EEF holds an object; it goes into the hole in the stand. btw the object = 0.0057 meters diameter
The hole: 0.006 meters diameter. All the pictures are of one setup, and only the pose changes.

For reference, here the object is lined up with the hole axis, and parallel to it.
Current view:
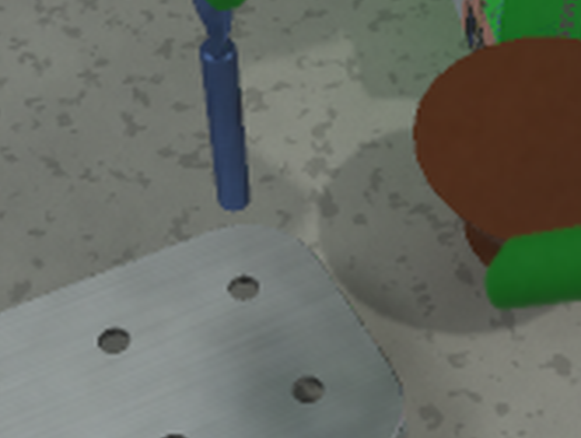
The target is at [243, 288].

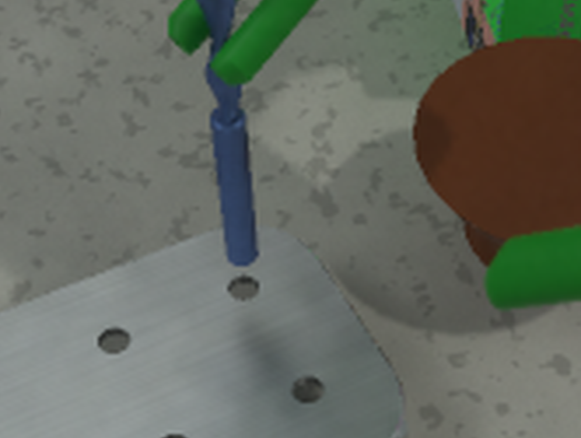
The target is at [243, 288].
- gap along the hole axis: 13.7 mm

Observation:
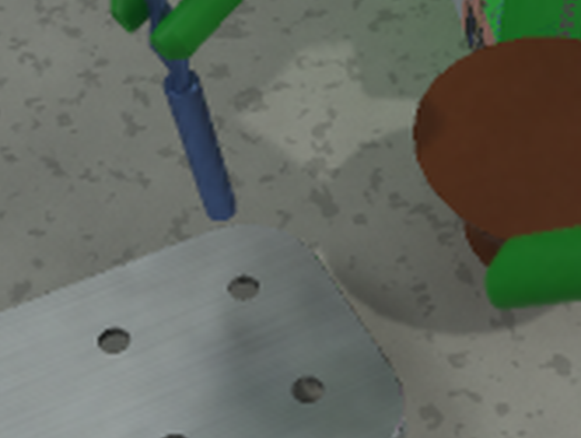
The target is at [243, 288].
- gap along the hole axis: 19.6 mm

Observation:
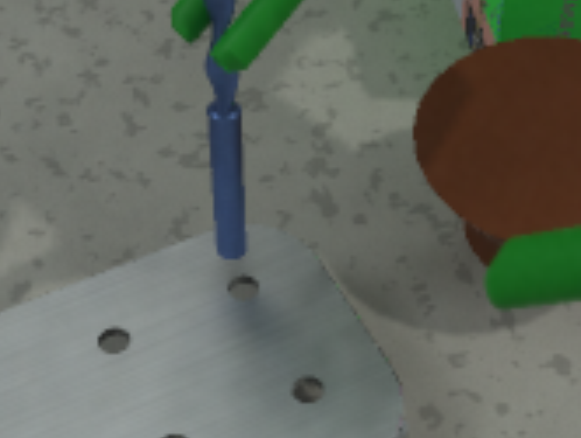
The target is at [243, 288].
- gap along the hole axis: 4.2 mm

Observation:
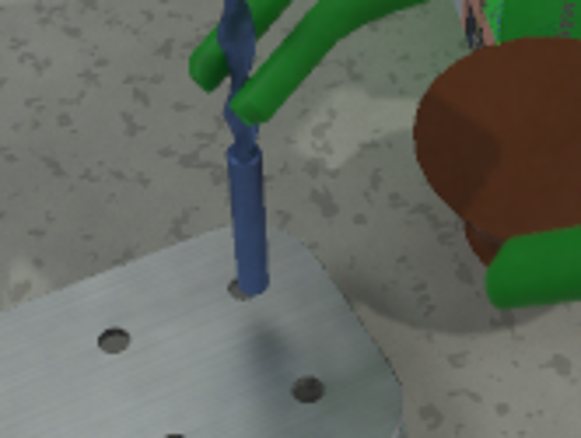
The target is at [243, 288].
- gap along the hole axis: 8.4 mm

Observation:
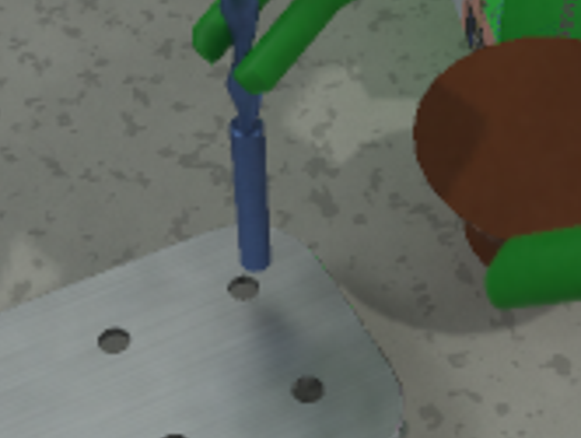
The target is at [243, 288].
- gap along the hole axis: 8.7 mm

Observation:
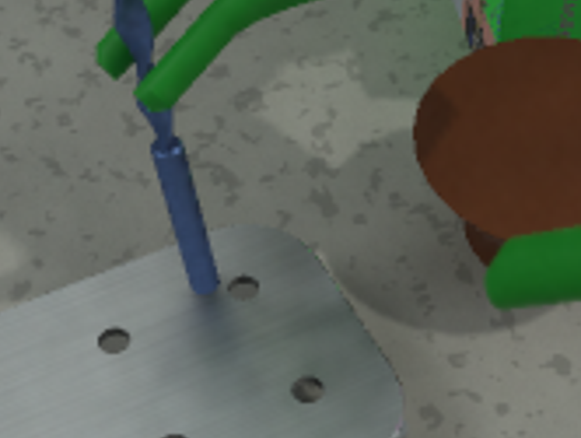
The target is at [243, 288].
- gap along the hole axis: 0.5 mm

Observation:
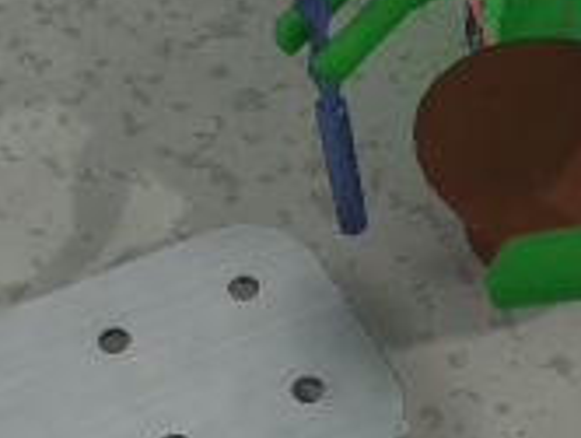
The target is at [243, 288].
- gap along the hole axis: 0.5 mm
